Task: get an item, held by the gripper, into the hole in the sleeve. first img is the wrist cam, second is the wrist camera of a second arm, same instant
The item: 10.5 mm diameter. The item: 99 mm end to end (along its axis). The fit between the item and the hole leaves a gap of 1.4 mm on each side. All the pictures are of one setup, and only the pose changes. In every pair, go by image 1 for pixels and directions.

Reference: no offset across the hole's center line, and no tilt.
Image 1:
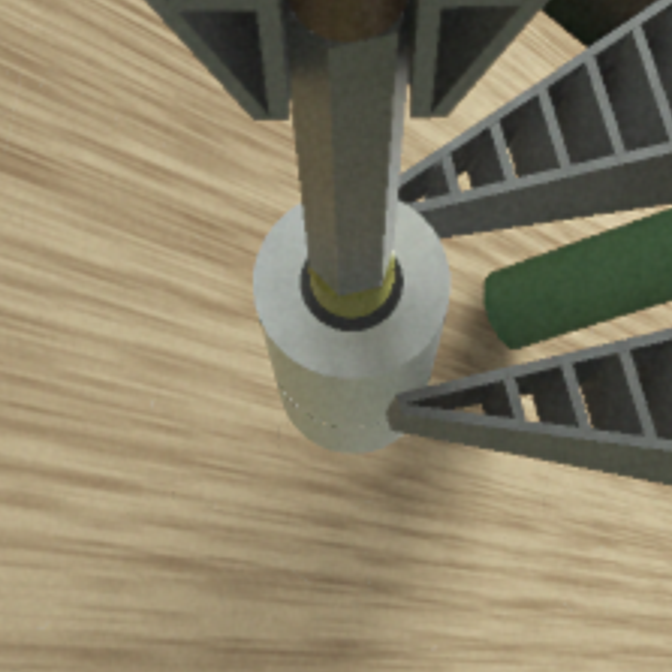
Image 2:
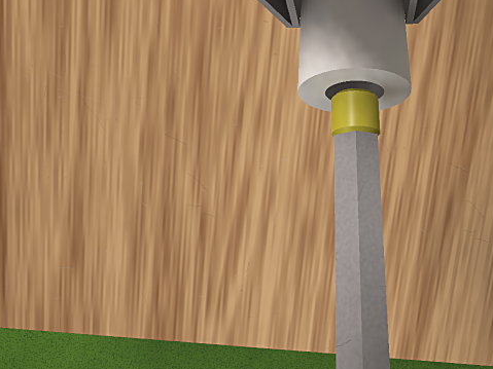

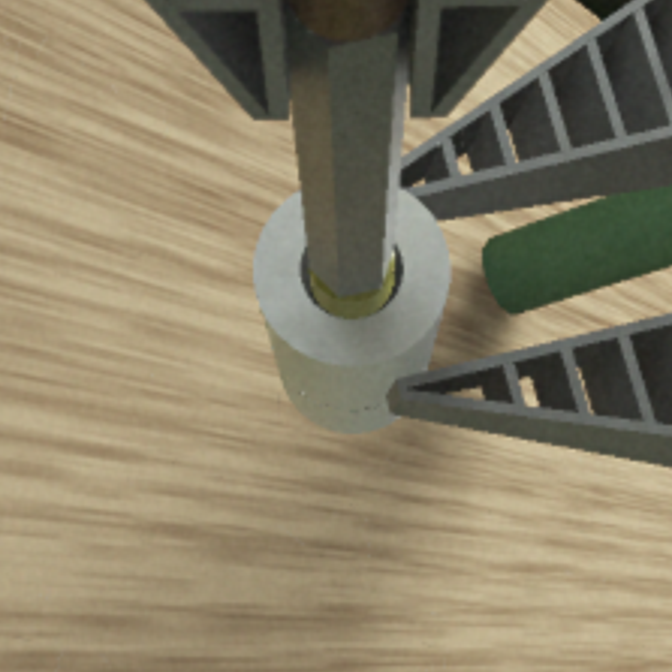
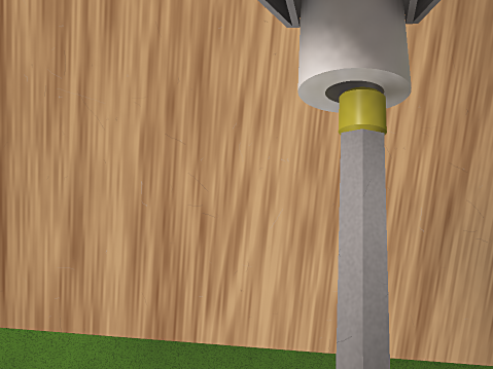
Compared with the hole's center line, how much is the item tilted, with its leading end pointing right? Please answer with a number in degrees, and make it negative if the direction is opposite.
0
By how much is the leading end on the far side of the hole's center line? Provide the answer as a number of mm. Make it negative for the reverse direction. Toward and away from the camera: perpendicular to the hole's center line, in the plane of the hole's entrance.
-2
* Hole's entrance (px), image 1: (351, 268)

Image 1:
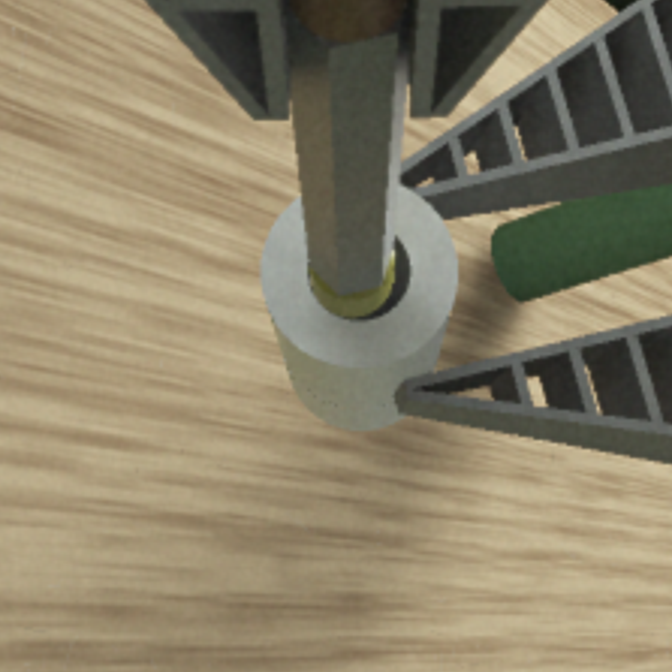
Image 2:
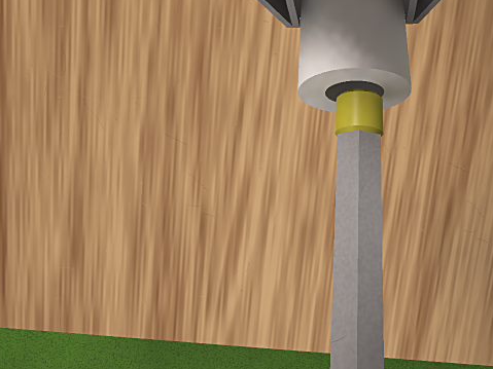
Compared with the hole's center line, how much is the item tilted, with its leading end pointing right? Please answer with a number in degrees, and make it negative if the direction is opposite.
0
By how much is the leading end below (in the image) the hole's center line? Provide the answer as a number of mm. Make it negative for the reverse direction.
1
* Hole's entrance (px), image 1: (359, 270)

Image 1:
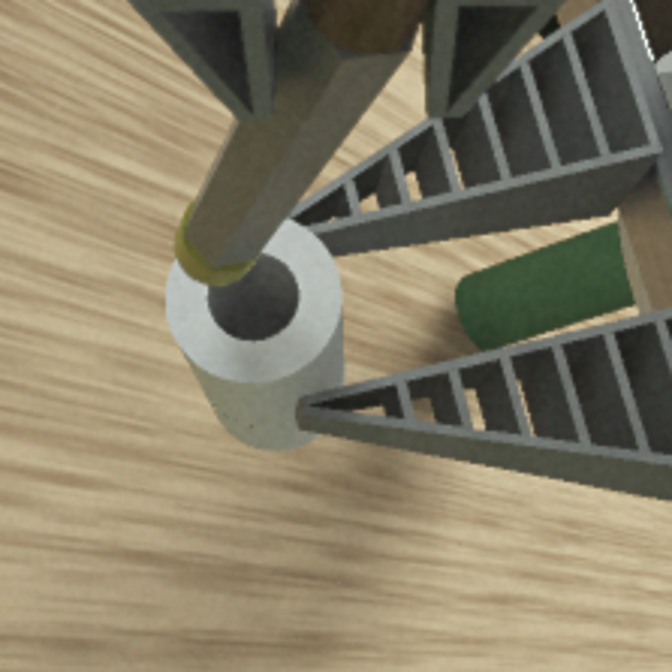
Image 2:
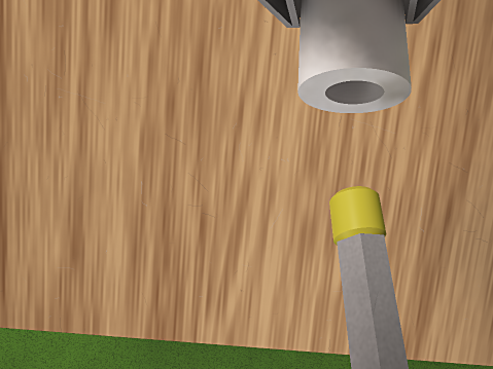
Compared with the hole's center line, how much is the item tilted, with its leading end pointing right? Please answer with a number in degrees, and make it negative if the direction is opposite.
-13
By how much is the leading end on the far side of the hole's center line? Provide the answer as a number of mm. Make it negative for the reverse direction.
1
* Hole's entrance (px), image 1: (253, 296)
